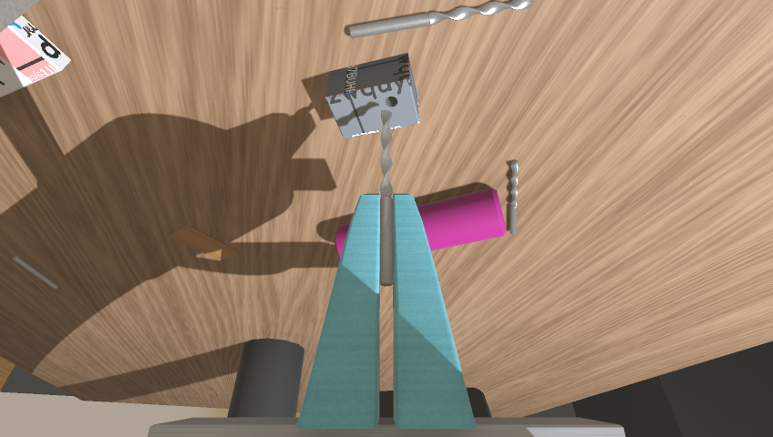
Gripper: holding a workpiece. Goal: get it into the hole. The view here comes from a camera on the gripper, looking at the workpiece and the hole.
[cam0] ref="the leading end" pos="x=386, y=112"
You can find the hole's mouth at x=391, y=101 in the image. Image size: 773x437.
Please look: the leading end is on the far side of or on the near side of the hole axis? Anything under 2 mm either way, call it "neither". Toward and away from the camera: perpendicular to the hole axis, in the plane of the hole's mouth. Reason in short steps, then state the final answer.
Leading end at x=386, y=112, hole at x=391, y=101
Gap along the axis ≈ 7.1 mm
Pushed straight in, it lands at x=386, y=100
Its miss has a component of 1.5 px to the near side
Scale that way ≈ 2.22 px/mm
Offset = 1.5 / 2.22 = 0.7 mm
=> neither
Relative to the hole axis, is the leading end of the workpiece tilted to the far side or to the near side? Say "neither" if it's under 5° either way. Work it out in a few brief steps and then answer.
Leading end at x=386, y=112
50 mm back along its center line: x=386, y=239
If it were straight, that would be at x=385, y=221
The difference has a component of 21.3 px to the far side
At about 1.89 px/mm, that's 21.3 / 1.89 = 11.3 mm
Its tail end leans asin(11.3 / 50) = 13° that way, so its leading end points to the near side
=> Near side
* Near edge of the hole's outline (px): x=391, y=96
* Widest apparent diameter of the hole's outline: 13 px
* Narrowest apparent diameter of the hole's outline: 11 px
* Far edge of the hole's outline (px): x=391, y=107
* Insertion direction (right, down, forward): [0.01, -0.80, 0.60]
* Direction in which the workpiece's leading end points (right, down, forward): [0.00, -0.92, 0.40]
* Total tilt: 13°
